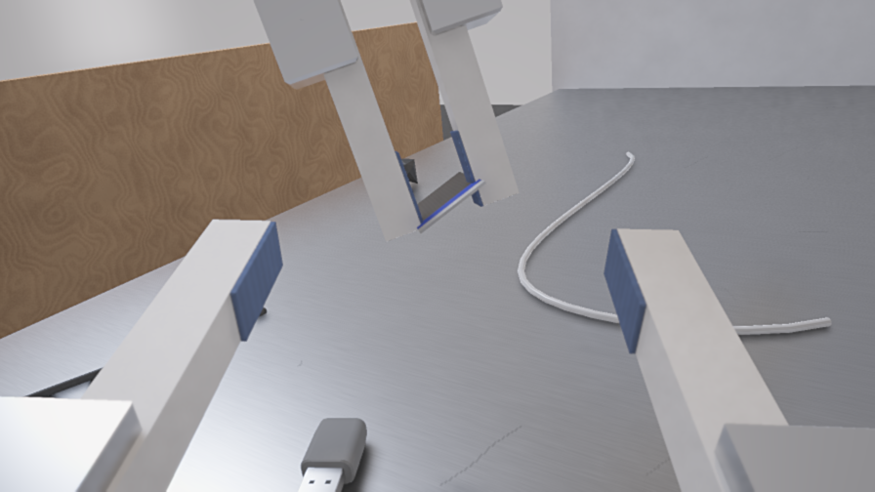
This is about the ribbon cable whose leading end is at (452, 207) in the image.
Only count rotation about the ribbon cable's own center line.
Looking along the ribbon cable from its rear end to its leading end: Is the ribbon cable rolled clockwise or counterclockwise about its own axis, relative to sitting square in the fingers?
Clockwise
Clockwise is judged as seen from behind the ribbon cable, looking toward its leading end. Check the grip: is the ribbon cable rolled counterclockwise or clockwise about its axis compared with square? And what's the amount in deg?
Clockwise, 18°
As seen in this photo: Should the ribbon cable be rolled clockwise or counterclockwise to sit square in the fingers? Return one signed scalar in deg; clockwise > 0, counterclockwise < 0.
18
